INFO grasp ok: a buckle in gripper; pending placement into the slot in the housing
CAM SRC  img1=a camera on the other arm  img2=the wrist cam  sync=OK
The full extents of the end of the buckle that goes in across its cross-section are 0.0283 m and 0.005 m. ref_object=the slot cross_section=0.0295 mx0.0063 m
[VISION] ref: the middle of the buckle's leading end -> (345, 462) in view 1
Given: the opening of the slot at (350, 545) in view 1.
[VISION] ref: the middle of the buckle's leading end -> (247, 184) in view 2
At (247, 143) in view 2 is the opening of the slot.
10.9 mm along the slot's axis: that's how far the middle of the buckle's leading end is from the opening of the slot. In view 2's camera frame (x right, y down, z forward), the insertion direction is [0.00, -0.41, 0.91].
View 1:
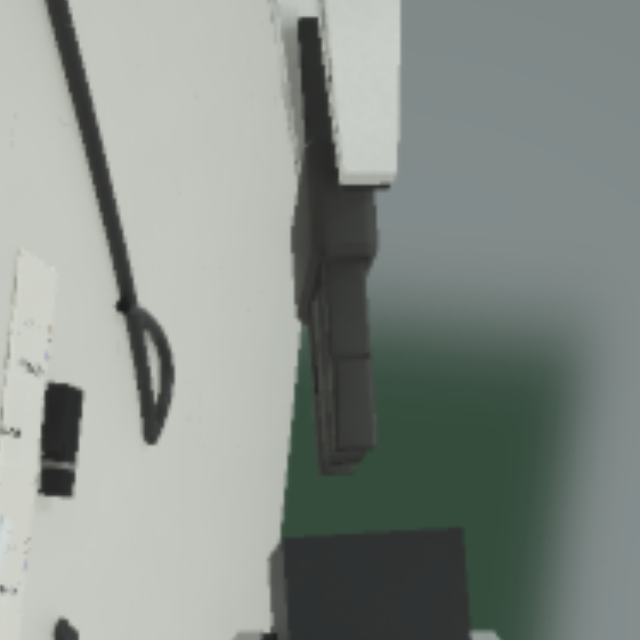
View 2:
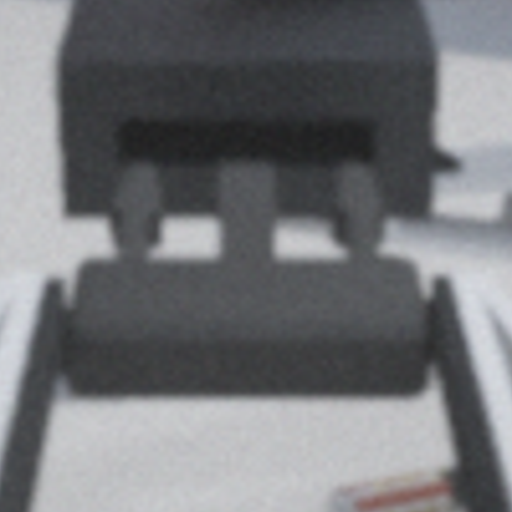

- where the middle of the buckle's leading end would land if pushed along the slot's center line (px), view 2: (247, 143)
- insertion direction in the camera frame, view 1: [0.07, 1.00, -0.05]
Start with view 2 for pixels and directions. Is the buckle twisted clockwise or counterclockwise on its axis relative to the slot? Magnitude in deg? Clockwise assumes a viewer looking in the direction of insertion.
0°
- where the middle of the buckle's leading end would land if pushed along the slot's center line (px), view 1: (350, 545)
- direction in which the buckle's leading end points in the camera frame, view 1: [0.07, 1.00, -0.05]
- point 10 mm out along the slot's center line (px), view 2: (247, 181)
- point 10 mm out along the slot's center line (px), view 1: (345, 468)
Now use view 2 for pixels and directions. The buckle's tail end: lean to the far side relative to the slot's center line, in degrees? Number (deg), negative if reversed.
0
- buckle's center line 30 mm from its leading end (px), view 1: (329, 236)
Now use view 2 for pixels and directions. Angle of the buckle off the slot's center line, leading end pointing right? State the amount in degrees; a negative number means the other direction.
0
